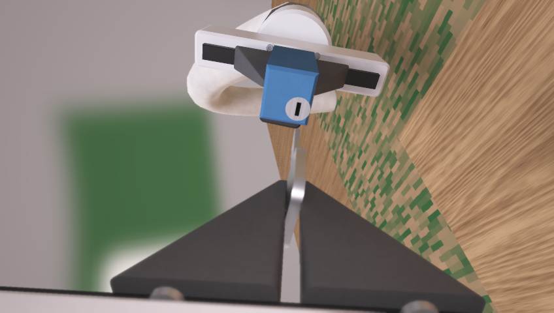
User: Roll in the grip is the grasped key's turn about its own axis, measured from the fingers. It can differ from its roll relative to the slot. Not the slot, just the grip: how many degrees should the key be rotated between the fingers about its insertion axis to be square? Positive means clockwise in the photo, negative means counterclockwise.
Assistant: -10.9°
